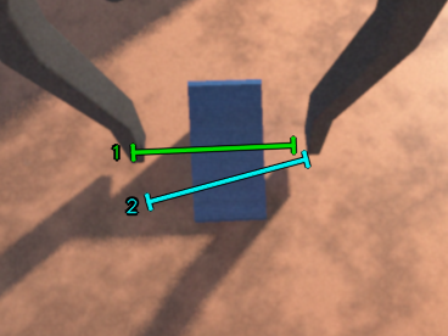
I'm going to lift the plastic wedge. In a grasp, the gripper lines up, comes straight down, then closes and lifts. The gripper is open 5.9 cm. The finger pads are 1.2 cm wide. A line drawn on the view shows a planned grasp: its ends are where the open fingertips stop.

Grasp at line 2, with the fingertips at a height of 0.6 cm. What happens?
It's held firmly, and lifts cleanly.
